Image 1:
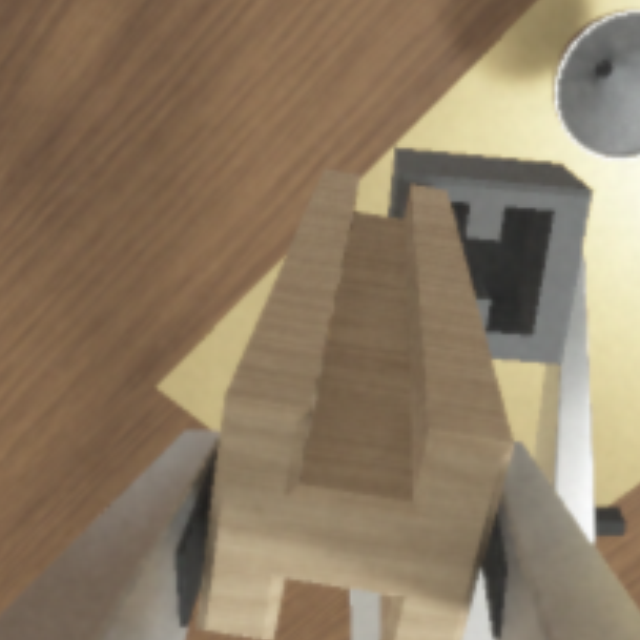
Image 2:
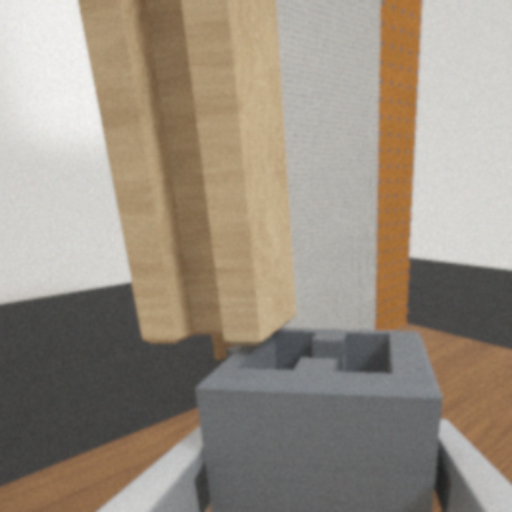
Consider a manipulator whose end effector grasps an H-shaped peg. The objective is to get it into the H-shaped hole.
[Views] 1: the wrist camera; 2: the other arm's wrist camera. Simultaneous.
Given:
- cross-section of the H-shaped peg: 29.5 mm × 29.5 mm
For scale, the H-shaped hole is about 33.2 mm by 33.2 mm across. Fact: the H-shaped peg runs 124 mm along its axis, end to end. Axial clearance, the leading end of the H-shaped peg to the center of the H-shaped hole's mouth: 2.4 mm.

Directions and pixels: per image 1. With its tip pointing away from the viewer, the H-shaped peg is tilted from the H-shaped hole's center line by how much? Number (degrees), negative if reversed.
1
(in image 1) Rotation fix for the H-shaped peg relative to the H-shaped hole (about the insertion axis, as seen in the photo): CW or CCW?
CCW
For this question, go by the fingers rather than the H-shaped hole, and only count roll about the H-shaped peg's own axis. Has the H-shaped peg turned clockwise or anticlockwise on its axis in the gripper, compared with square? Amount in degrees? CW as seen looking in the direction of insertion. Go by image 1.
Clockwise, 8°
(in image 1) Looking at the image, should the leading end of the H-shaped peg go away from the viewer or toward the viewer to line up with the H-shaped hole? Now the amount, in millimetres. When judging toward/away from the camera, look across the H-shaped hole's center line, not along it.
Away, 15 mm
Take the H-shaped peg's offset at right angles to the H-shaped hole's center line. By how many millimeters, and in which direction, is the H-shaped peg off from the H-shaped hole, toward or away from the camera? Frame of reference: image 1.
15 mm toward the camera
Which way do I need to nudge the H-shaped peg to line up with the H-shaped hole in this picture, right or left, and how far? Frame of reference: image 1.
Right, 23 mm
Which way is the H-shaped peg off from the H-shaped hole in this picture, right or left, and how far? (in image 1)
Left, 23 mm
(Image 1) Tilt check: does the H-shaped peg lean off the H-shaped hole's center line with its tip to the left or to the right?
Right
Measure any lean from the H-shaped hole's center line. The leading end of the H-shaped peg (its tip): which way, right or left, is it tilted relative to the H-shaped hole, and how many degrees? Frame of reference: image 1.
Right, 2°
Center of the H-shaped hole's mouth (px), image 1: (478, 269)
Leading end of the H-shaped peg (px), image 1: (375, 237)
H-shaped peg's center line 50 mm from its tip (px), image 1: (368, 307)
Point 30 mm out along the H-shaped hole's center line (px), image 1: (495, 310)
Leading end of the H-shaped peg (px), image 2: (227, 330)
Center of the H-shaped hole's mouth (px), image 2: (323, 348)
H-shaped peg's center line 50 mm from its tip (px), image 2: (201, 113)
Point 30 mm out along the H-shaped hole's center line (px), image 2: (322, 219)
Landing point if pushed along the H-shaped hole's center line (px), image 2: (228, 338)
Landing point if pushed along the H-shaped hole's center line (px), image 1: (375, 235)
